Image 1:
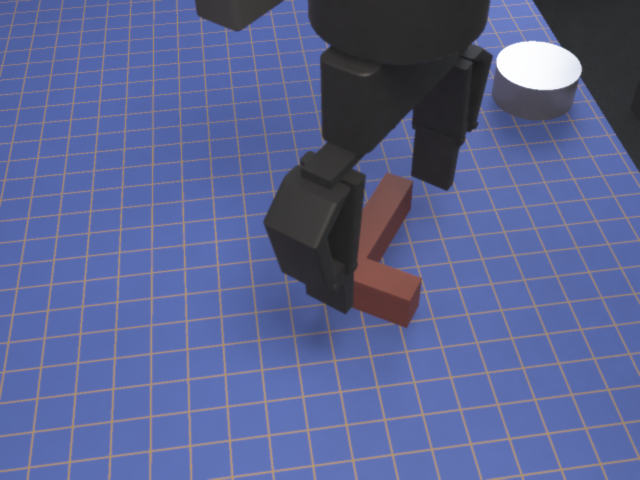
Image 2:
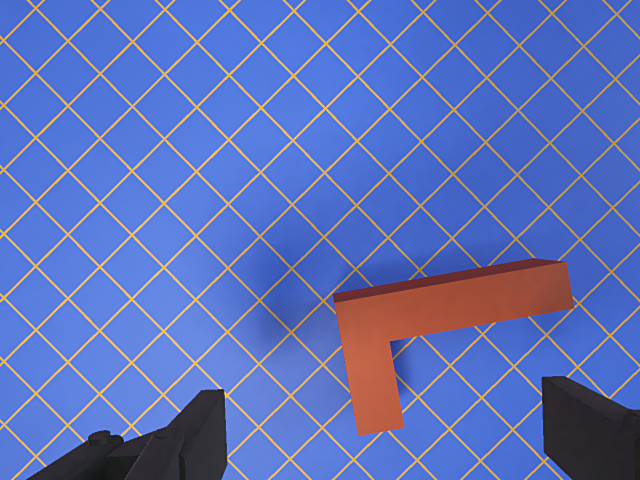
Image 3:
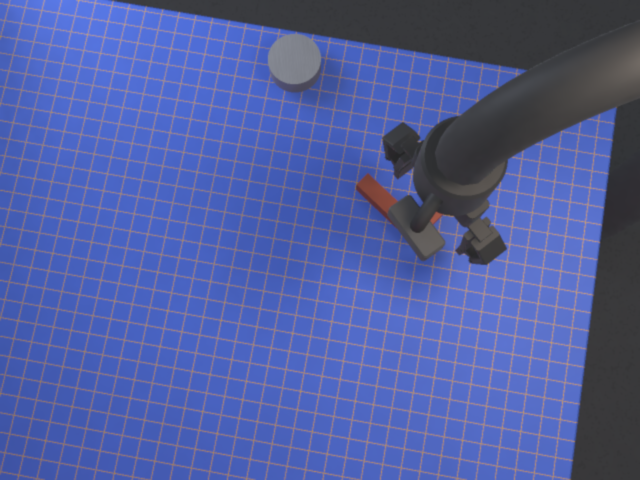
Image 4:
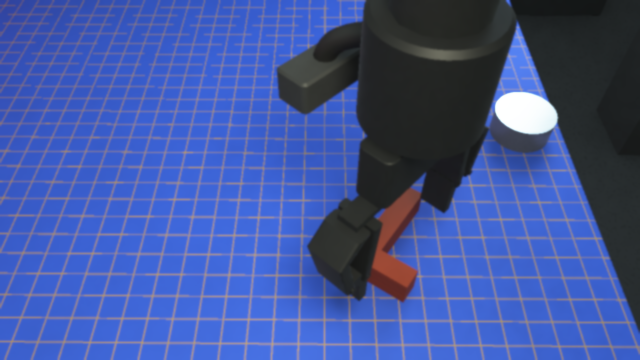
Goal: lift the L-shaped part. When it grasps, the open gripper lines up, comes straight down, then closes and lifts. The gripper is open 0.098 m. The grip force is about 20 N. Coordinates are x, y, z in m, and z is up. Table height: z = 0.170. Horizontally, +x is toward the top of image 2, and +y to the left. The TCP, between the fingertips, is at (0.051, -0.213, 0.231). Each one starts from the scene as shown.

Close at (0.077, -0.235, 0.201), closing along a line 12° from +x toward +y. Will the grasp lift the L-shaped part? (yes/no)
no

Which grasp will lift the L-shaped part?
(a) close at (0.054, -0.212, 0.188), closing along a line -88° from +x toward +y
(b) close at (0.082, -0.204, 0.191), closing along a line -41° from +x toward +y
(a)

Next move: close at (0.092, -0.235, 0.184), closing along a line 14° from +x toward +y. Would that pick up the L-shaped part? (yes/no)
yes

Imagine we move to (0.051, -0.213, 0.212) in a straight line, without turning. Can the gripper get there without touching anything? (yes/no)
yes

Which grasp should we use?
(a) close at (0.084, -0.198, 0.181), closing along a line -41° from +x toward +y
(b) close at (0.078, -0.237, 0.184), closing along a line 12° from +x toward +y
(b)

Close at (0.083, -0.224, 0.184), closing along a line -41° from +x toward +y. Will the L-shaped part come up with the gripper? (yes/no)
no

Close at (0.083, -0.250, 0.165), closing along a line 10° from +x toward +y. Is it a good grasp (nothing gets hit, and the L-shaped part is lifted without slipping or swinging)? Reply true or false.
false

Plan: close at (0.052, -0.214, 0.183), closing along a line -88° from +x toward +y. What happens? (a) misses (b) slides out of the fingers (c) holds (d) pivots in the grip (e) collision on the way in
c

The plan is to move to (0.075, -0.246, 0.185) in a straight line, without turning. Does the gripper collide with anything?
Yes.

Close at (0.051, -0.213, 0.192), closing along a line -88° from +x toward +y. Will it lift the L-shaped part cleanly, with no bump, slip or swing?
Yes

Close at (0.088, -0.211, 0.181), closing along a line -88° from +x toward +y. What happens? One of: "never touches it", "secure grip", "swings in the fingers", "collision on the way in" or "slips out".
collision on the way in

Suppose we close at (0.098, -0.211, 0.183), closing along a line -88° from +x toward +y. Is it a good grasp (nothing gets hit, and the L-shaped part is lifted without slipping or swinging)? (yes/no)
no

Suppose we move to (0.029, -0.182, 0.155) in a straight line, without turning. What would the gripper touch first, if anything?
The table

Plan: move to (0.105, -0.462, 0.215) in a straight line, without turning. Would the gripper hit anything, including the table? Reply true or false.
false
